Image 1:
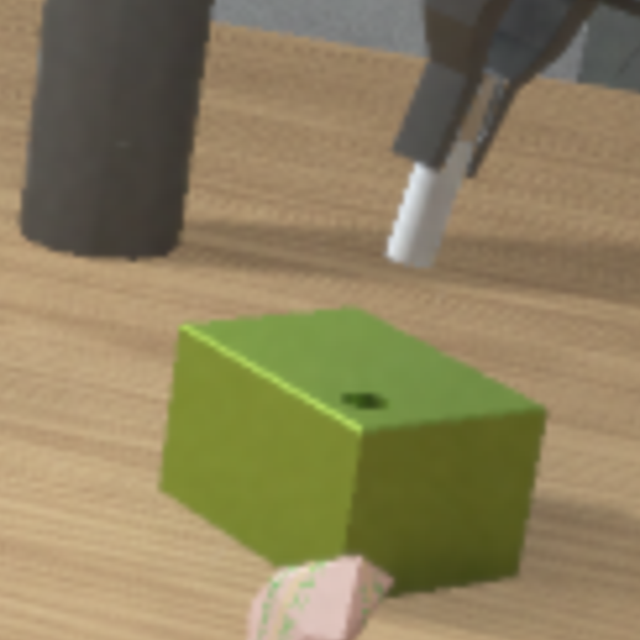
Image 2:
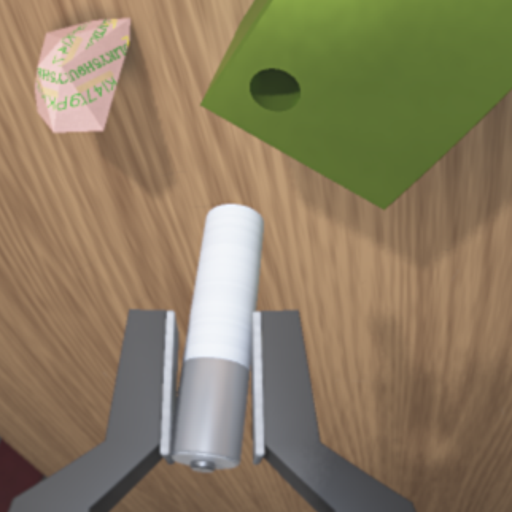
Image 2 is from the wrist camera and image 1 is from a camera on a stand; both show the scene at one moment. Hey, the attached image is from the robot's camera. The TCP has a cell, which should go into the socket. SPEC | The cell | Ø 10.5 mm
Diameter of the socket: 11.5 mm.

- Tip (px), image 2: (235, 220)
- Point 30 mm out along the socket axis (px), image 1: (385, 273)
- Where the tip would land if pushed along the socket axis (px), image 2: (272, 108)
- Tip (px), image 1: (409, 260)
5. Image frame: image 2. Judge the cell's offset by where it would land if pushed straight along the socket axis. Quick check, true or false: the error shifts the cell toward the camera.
False
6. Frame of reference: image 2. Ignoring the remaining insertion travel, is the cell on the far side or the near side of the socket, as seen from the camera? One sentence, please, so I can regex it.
It is on the far side.
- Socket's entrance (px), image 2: (274, 90)
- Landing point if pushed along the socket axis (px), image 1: (385, 407)
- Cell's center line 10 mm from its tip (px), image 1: (423, 217)
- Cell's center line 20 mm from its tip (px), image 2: (222, 319)
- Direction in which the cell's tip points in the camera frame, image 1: [-0.26, 0.89, 0.37]
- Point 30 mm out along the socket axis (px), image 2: (243, 184)
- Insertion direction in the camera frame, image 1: [-0.08, 0.90, 0.43]
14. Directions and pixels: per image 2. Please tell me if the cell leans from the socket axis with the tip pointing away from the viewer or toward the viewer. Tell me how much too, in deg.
Toward, 5 degrees
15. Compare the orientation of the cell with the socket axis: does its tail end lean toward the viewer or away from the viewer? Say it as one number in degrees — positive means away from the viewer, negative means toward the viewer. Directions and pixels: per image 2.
5
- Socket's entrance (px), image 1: (365, 401)
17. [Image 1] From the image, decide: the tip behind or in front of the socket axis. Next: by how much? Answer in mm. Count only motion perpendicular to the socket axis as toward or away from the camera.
In front, 2.3 mm
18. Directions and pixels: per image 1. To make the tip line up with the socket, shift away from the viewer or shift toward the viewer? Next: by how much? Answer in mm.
Away, 2.3 mm
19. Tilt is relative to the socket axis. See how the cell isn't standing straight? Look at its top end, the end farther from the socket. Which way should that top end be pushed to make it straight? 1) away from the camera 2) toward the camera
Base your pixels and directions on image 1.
2
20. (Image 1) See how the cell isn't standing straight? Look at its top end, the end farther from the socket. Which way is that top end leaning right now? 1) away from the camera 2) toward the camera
1
